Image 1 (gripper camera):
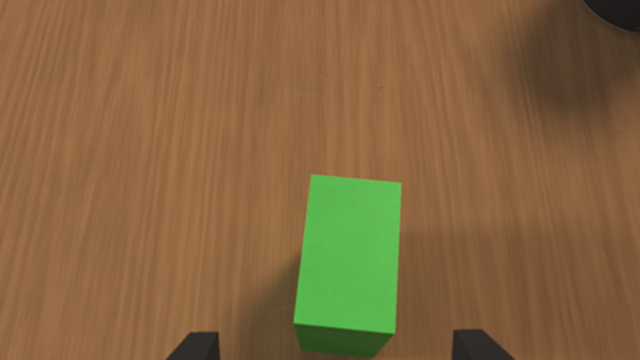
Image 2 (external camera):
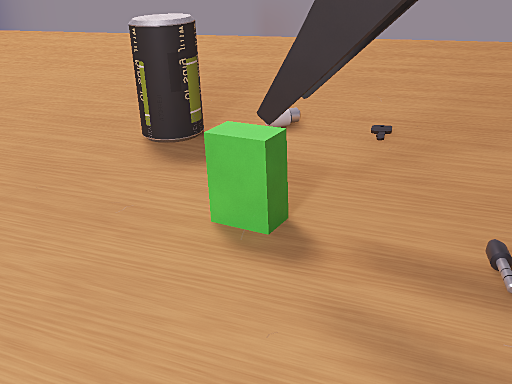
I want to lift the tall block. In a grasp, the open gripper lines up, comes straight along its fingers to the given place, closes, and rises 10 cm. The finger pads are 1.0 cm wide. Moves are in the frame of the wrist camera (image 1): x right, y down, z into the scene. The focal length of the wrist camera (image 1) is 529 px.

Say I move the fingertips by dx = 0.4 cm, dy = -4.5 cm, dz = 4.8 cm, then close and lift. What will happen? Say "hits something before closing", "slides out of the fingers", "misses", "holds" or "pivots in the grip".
holds

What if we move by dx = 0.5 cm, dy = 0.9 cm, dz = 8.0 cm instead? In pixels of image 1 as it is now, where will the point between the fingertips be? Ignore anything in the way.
[343, 305]

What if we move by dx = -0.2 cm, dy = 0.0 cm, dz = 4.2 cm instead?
[325, 305]

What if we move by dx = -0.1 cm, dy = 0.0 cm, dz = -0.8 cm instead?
[332, 355]

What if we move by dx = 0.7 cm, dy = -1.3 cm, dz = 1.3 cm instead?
[358, 282]
